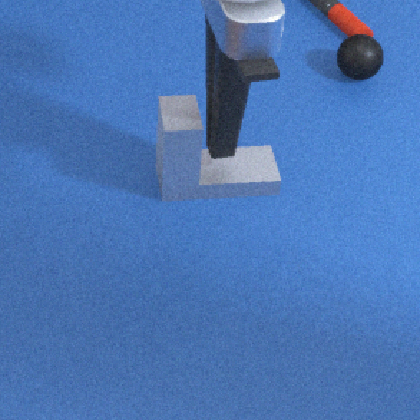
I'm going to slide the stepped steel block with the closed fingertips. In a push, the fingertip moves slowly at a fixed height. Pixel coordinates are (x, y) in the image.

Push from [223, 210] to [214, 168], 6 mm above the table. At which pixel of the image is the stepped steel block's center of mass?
[197, 156]

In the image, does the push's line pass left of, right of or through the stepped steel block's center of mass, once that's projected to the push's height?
Right of it

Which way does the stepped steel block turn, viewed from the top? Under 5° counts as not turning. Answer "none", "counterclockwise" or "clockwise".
counterclockwise
